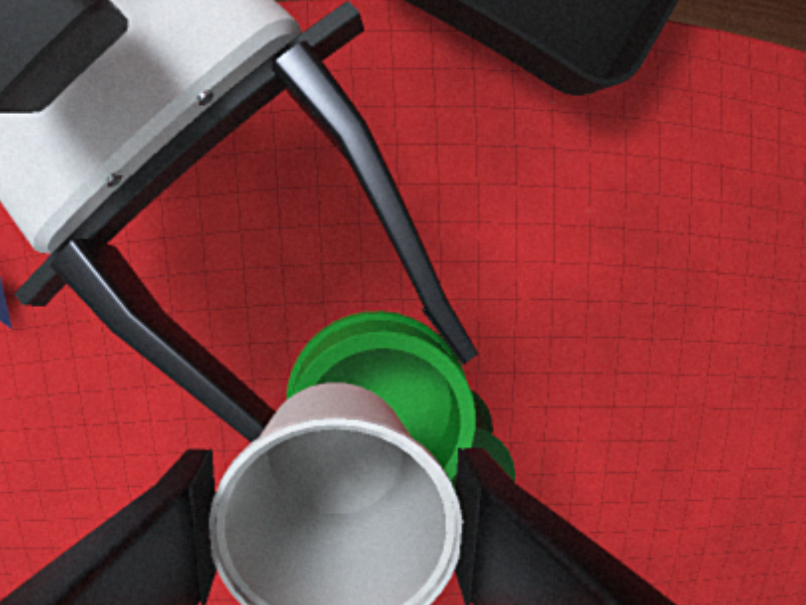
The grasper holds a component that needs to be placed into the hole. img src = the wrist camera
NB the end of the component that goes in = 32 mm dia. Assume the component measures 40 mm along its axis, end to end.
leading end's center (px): x=335, y=451
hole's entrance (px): x=382, y=425
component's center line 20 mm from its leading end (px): x=335, y=490
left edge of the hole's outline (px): x=304, y=433
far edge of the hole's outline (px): x=388, y=497
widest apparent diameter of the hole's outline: 157 px
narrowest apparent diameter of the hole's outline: 148 px
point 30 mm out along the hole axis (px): x=391, y=471
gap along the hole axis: 20.6 mm
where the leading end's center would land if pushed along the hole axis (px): x=335, y=422

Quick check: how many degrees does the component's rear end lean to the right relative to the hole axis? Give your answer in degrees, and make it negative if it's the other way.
0

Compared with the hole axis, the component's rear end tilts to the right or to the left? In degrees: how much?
0 degrees

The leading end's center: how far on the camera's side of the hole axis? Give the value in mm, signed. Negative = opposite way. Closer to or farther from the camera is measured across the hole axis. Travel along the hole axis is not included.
2.1

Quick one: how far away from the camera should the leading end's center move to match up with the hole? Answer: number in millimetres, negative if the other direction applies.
2.1

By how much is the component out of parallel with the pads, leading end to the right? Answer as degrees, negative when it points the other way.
0
